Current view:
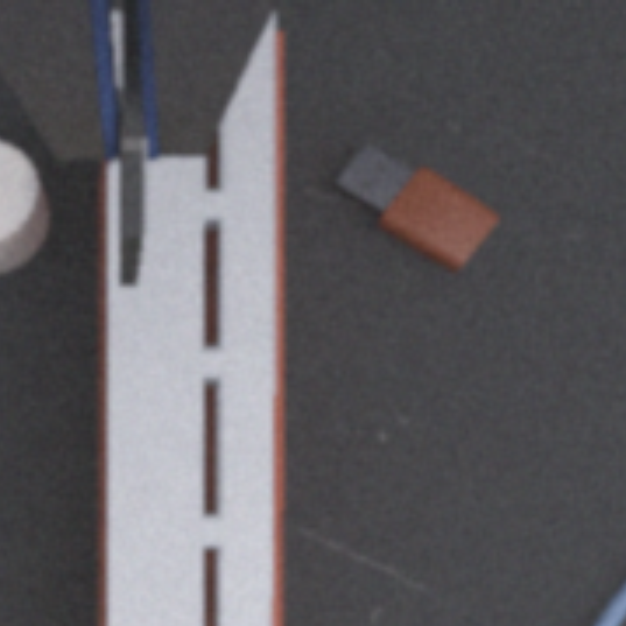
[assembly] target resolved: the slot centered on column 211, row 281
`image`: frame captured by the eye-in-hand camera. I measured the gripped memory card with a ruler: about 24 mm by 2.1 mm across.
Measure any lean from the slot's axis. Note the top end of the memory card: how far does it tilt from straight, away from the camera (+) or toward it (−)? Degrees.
-8°
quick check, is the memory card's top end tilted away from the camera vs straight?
no
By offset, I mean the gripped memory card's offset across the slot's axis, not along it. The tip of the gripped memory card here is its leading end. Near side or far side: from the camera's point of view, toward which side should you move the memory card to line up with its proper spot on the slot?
Far side
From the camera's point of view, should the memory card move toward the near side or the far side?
Toward the far side.
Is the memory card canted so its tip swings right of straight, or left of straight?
Left
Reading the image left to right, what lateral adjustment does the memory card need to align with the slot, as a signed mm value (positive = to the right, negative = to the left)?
+10.1 mm
